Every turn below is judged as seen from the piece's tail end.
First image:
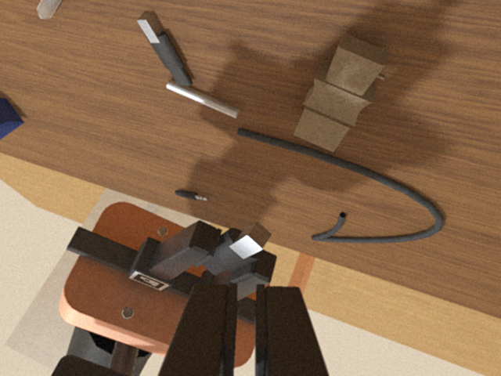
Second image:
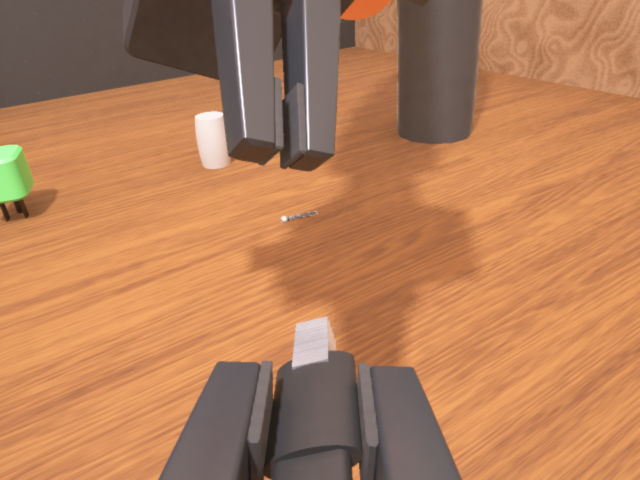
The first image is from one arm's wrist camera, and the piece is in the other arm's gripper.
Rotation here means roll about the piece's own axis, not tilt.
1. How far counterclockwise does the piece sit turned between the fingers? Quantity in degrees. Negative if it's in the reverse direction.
18
